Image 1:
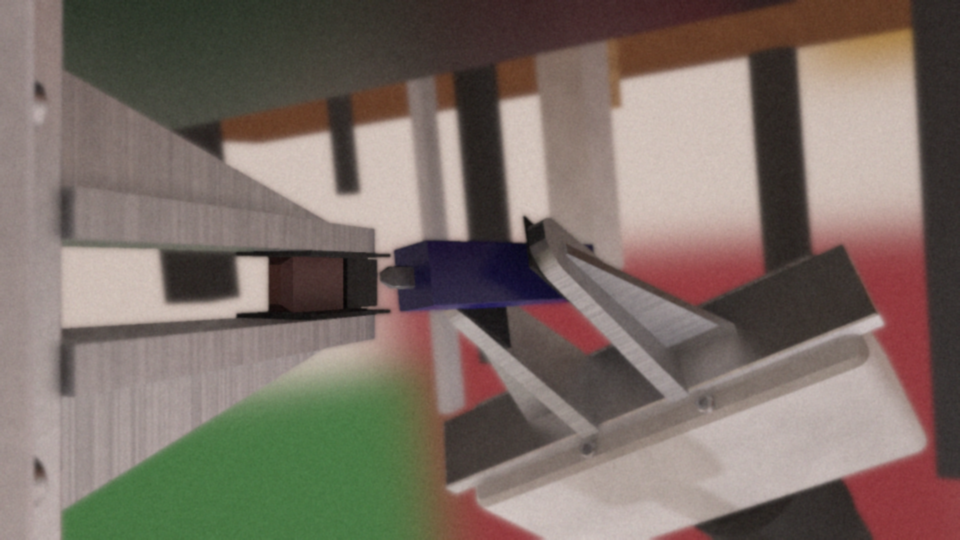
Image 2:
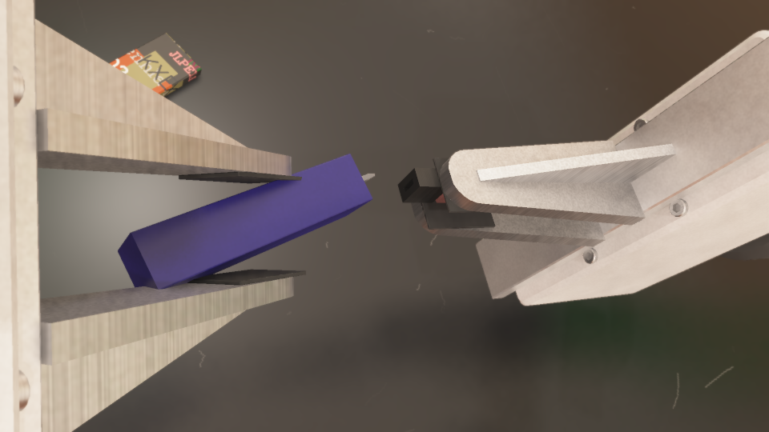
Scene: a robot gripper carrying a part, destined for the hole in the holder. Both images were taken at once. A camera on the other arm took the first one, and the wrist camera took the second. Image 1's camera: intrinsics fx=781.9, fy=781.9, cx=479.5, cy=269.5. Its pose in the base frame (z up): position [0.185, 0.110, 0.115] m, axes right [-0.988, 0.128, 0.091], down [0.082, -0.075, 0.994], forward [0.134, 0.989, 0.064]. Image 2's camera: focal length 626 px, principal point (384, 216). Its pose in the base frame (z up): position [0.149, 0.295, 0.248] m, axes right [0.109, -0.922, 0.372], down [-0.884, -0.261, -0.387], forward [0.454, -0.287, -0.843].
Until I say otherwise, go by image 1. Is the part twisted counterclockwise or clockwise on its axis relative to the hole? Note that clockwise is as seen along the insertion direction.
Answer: Clockwise
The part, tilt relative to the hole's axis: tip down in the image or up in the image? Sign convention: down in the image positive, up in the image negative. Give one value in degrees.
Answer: 0
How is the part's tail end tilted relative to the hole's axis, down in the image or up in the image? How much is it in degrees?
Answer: 0°
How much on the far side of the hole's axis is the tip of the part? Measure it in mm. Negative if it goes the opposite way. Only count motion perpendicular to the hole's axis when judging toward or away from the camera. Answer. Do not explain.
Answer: 3
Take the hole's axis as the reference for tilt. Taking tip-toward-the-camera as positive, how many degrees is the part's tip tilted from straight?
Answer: -21 degrees
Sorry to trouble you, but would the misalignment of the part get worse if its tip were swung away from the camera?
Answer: Yes
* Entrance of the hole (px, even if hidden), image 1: (366, 282)
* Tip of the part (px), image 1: (379, 277)
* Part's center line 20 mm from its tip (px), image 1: (458, 275)
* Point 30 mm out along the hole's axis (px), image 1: (448, 281)
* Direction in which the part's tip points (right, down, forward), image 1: [-0.74, 0.01, -0.67]
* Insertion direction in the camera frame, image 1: [-0.46, 0.00, -0.89]
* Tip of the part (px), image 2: (372, 175)
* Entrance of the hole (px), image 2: (408, 185)
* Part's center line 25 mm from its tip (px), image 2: (287, 210)
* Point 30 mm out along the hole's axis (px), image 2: (292, 184)
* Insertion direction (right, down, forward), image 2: [0.86, -0.02, 0.51]
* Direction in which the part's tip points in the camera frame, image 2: [0.73, -0.33, 0.60]
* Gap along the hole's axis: 9 mm
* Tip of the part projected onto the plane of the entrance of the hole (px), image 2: (403, 176)
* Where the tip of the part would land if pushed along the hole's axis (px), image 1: (352, 277)
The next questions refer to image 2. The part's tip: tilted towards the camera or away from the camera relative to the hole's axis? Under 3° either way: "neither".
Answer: Away
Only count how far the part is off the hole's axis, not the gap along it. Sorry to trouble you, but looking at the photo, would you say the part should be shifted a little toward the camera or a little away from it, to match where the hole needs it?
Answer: toward
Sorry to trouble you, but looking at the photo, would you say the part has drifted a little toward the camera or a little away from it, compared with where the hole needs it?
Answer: away
